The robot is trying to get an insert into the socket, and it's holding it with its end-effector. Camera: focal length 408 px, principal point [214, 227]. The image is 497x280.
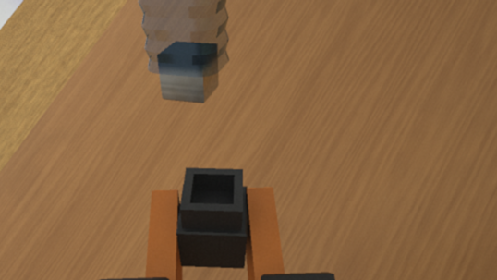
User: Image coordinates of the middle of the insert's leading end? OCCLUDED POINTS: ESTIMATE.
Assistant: [191, 93]

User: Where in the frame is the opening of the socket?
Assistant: [212, 188]

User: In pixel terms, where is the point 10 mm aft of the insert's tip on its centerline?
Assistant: [187, 47]

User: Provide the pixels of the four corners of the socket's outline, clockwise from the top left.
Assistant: [193, 173], [234, 174], [233, 204], [190, 203]

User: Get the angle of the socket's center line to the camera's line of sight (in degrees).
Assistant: 46

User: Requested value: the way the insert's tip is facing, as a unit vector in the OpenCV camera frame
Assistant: [0.04, 0.76, 0.64]

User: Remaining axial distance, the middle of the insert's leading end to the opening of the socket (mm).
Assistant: 25.9 mm

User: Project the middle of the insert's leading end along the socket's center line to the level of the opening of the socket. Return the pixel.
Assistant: [196, 176]

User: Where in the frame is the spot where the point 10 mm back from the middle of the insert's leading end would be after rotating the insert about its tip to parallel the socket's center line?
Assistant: [188, 50]

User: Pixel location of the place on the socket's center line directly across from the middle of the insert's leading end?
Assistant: [211, 104]

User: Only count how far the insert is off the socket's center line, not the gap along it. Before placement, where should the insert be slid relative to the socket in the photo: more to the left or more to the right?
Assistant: It should be slid more to the right.

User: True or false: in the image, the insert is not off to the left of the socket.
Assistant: False

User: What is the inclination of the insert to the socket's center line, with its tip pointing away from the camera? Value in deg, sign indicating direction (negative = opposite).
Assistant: -10

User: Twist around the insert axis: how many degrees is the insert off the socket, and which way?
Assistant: 16°, clockwise

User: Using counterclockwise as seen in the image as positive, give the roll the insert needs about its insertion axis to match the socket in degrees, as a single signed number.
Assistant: 16

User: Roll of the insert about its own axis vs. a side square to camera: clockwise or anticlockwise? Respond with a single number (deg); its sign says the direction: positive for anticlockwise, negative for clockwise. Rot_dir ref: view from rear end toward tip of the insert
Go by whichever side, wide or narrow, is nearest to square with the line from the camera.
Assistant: -23

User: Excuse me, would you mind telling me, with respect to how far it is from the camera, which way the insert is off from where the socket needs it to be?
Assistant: Too far from the camera
